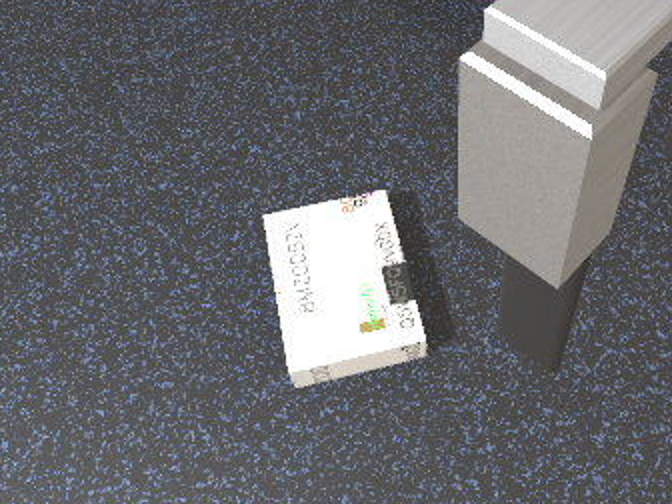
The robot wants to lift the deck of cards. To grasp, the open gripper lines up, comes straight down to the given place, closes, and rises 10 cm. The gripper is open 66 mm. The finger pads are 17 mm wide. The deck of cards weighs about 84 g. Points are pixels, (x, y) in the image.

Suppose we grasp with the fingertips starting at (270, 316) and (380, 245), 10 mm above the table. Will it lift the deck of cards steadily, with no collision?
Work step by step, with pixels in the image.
Way in: a finger hits the deck of cards at (388, 245).
Answer: No
